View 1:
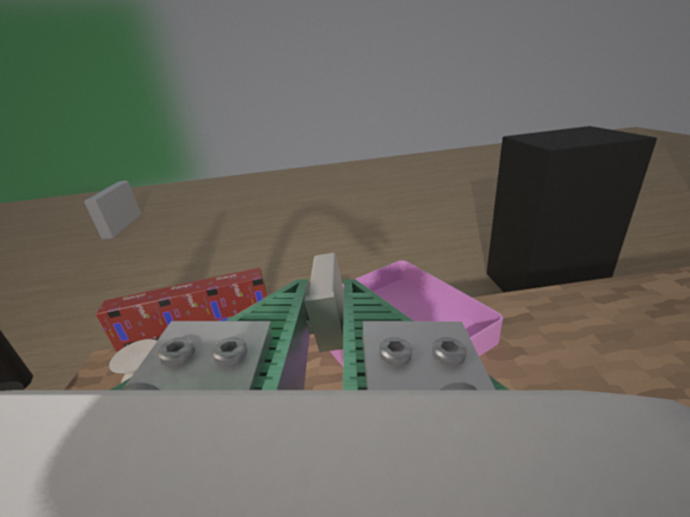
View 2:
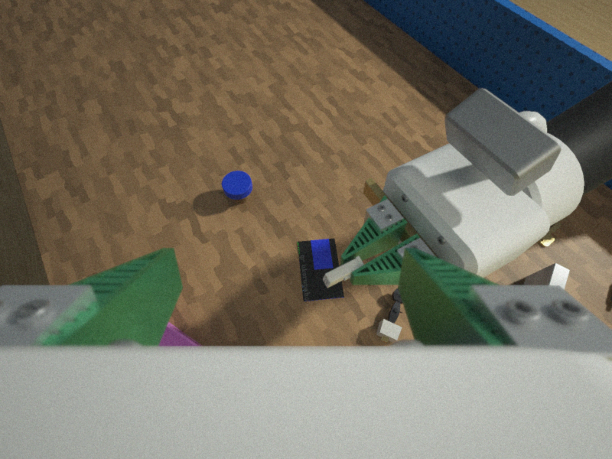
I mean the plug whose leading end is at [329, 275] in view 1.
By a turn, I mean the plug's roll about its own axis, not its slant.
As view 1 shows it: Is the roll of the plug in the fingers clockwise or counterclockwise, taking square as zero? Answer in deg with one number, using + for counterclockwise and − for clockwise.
10
